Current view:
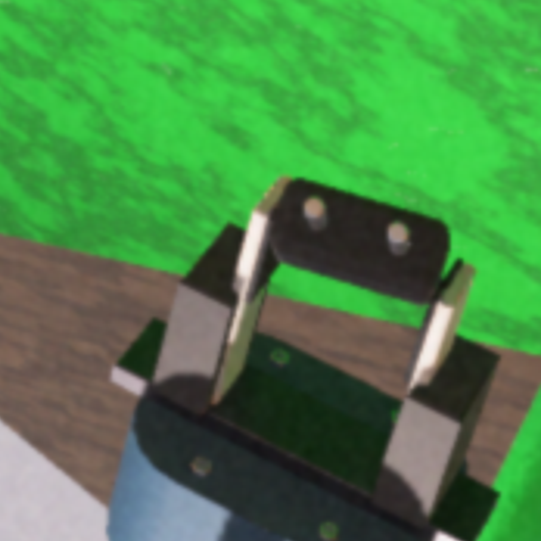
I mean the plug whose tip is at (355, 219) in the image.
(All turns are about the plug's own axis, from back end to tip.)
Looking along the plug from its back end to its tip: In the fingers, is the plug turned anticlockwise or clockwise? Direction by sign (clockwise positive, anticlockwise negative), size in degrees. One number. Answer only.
9
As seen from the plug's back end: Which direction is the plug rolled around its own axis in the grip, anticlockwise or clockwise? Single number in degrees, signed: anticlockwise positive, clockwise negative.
-9
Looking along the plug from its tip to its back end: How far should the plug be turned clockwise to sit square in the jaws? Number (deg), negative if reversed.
9
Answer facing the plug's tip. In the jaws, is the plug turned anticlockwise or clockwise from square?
Anticlockwise
